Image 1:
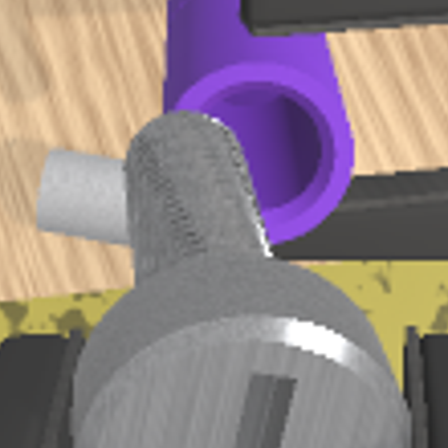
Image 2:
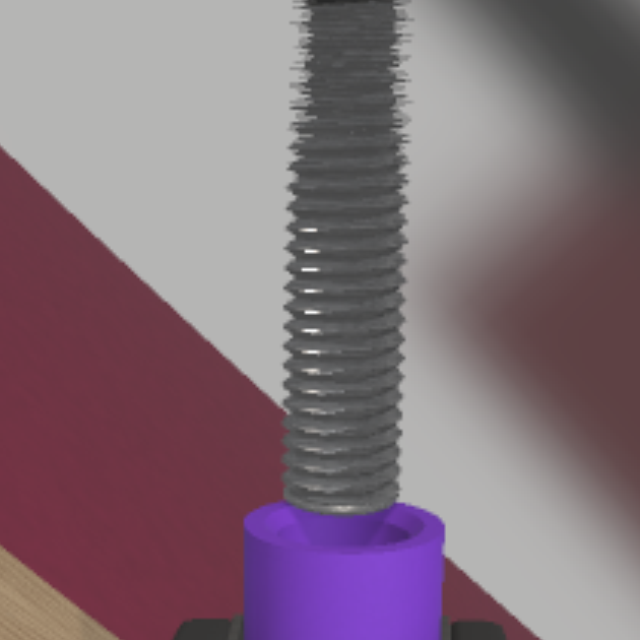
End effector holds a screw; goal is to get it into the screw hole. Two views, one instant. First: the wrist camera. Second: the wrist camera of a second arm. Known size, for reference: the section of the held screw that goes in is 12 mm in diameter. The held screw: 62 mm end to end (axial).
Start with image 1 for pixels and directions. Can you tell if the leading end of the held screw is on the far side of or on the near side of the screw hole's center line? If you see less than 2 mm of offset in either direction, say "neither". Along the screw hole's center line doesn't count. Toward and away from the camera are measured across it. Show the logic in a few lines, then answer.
Image 1: tip at [183, 165], screw hole at [257, 155]
Image 2: tip at [340, 497], screw hole at [344, 523]
Let g be the gap along the axis, d the offset away from image 1's camera, and s the offset to the right in image 1
s ≈ -7.3 mm
In image 1 it looks 0.2 mm out along the axis: 0.33 g + 0.94 d + 0.06 s = 0.2
In image 2 it looks 2.6 mm out along the axis: 0.96 g - 0.28 s = 2.6
Solving: g = 0.6 mm, d = 0.5 mm
So: neither

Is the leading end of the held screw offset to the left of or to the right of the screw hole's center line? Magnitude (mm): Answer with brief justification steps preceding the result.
Tip at [183, 165], screw hole at [257, 155]
Gap along the axis ≈ 0.5 mm
Pushed straight in, it lands at [183, 163]
Its miss has a component of 74.6 px left
Scale that way ≈ 10.23 px/mm
Offset = 74.6 / 10.23 = 7.3 mm
So: Left, 7.3 mm

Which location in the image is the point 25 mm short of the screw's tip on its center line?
[203, 264]

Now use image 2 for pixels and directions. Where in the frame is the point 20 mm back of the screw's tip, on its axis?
[344, 300]

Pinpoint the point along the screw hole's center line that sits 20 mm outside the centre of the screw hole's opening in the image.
[348, 313]

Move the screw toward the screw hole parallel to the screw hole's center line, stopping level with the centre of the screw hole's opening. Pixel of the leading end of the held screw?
[340, 502]

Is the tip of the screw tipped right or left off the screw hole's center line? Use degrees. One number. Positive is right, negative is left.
0
